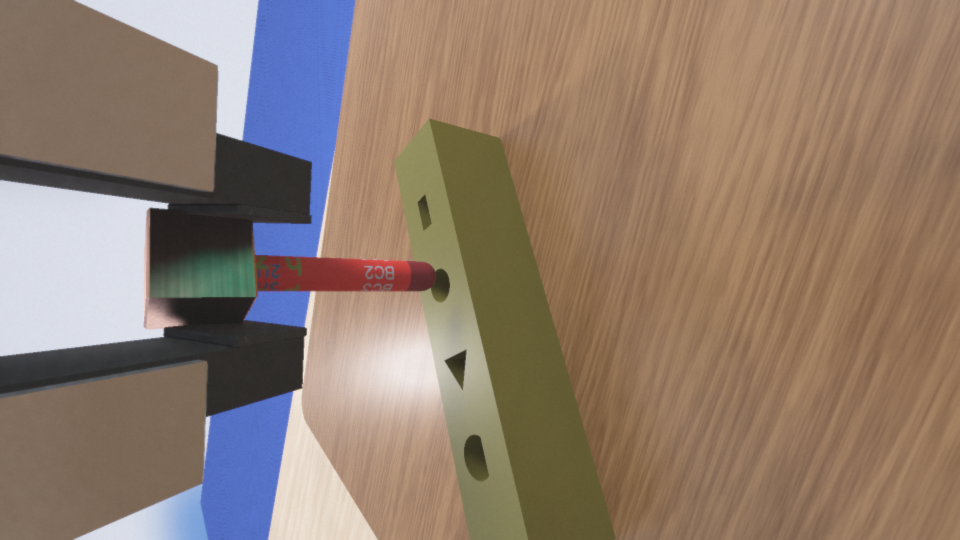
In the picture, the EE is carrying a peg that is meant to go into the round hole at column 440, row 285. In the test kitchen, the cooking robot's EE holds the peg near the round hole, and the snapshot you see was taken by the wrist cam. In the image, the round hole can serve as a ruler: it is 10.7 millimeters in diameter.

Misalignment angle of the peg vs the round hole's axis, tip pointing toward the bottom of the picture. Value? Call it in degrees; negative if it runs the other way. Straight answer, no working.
0

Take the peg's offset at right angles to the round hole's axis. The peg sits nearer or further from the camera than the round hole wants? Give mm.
Nearer, 9.3 mm.

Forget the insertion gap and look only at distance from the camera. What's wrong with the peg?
Too close to the camera.

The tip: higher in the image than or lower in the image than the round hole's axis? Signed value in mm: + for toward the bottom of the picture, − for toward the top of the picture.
-2.6

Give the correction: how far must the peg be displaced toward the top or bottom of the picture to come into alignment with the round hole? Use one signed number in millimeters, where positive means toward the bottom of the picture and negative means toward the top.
+2.6 mm

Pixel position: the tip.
[433, 276]

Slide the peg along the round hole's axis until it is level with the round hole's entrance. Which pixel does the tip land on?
[457, 277]

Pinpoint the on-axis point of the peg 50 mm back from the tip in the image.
[242, 272]

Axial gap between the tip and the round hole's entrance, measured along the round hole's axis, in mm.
8.5 mm

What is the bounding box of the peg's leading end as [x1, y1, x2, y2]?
[430, 269, 437, 283]

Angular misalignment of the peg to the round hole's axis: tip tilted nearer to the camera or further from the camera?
nearer

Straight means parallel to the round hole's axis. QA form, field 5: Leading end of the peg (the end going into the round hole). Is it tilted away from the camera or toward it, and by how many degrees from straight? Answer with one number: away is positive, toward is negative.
-3°

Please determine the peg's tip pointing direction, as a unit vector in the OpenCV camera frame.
[0.80, 0.02, 0.59]
